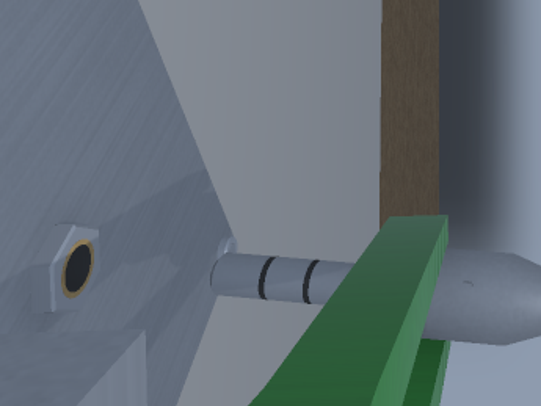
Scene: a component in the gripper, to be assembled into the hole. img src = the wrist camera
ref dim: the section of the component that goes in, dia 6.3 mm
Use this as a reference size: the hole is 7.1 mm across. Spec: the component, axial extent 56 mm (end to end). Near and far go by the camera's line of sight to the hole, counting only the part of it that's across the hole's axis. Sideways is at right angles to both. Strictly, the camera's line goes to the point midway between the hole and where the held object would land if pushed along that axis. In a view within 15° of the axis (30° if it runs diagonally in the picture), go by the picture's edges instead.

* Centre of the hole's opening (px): (78, 268)
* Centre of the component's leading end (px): (217, 273)
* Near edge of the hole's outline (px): (65, 268)
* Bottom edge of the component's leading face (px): (214, 288)
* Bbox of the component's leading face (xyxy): [209, 258, 225, 288]
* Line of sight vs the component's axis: 61 degrees
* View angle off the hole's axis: 61 degrees
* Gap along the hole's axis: 22 mm
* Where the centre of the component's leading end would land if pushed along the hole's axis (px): (86, 276)
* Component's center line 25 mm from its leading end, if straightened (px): (368, 269)

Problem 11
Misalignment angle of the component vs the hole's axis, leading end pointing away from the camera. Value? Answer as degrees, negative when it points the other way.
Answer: 6

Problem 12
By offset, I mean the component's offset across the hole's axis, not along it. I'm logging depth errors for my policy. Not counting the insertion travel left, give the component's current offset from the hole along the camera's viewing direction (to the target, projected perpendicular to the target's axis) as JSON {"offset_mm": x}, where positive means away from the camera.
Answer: {"offset_mm": 3}

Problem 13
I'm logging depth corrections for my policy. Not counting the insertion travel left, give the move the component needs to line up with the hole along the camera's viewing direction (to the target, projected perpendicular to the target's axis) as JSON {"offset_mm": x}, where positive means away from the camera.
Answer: {"offset_mm": -3}

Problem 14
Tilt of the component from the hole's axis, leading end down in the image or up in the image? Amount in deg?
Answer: 5 degrees up

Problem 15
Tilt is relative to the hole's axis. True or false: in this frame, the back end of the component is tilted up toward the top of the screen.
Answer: False
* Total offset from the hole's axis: 3 mm
